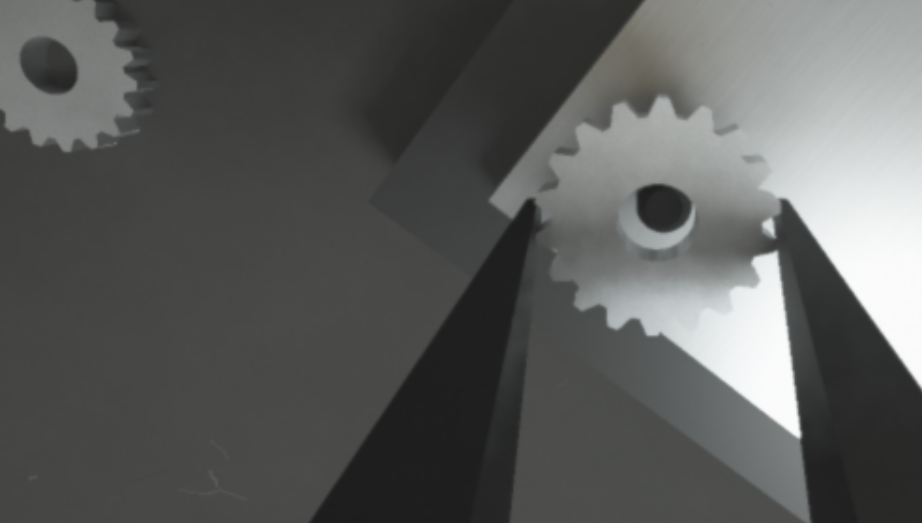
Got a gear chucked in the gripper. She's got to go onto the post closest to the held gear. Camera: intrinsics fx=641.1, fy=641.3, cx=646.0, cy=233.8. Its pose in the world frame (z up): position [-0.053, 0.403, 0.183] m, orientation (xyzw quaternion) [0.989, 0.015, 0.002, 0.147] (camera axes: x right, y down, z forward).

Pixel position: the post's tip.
(664, 208)

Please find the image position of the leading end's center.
(656, 212)

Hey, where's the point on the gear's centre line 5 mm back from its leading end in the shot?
(657, 219)

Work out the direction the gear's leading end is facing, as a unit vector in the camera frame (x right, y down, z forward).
[0.00, -0.29, 0.96]

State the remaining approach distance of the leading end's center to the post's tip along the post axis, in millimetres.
Unclear when looking along the axis: probably 0 to 12 mm. A look from the side would help.

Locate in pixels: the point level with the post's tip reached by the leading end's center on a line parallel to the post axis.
(656, 208)

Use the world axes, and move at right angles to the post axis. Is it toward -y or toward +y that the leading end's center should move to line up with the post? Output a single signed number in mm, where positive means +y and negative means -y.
0.1

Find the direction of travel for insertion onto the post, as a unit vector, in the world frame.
[0.00, 0.00, -1.00]

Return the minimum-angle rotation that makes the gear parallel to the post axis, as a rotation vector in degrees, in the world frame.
[0, 0, 0]
